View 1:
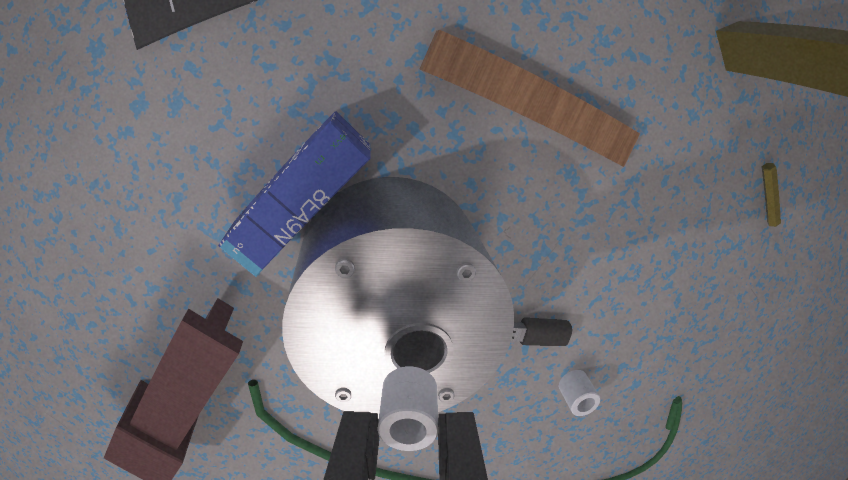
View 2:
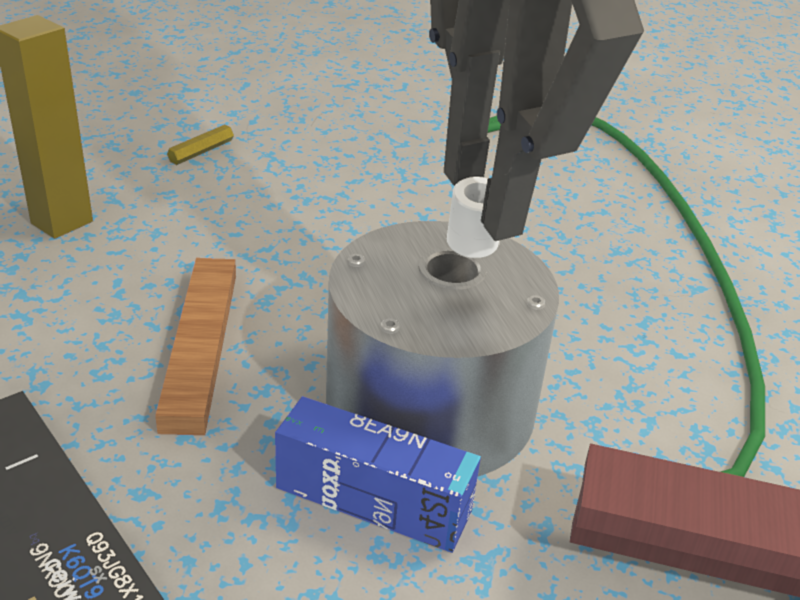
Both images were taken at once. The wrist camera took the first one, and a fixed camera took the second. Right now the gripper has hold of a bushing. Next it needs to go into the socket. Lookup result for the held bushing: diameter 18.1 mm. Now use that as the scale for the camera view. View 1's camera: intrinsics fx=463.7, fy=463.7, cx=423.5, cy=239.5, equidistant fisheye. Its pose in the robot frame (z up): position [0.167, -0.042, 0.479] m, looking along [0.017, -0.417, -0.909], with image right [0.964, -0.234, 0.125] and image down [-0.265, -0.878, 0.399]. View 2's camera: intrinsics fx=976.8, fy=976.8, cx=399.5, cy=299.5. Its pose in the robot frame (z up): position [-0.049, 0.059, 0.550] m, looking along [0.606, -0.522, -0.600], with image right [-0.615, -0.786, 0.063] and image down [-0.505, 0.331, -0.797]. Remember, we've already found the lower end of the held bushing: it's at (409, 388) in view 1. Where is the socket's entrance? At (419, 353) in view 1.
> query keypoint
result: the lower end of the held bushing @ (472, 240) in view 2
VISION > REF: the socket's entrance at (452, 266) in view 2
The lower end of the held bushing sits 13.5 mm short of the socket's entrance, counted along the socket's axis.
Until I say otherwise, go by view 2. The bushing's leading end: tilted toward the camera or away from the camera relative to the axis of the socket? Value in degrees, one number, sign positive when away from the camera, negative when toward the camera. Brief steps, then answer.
Leading end at (472, 240)
20 mm back along its center line: (479, 195)
If it were straight, that would be at (478, 190)
The difference has a component of 4.0 px toward the camera
At about 1.51 px/mm, that's 4.0 / 1.51 = 2.6 mm
Its rear end leans asin(2.6 / 20) = 7° that way, so its leading end points away from the camera
Final answer: 7
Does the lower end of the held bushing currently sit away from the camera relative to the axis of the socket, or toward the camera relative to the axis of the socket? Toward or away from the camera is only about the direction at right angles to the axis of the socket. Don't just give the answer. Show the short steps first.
View 2: leading end at (472, 240), socket at (452, 266)
View 1: leading end at (409, 388), socket at (419, 353)
Let g be the gap along the axis, d the offset away from view 2's camera, and s the offset to the right in view 2
s ≈ 5.8 mm
In view 2 it looks 9.9 mm out along the axis: 0.82 g + 0.57 d - 0.01 s = 9.9
In view 1 it looks -5.3 mm across the axis (right is positive): 0.77 d - 0.64 s = -5.3
Solving: g = 13.6 mm, d = -2.1 mm
Final answer: toward
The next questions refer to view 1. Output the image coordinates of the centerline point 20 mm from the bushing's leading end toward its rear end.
(408, 429)
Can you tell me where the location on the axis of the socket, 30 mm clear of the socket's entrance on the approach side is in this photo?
(431, 413)
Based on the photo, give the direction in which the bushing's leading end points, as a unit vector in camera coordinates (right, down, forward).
[0.00, -0.35, 0.94]
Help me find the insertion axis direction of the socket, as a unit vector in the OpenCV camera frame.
[-0.13, -0.40, 0.91]
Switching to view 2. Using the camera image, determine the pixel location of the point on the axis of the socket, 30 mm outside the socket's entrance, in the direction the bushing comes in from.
(461, 194)
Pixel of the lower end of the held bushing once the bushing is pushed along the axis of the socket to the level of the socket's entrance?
(468, 271)
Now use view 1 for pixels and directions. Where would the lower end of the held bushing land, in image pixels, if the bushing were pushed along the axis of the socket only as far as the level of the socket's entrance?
(405, 363)
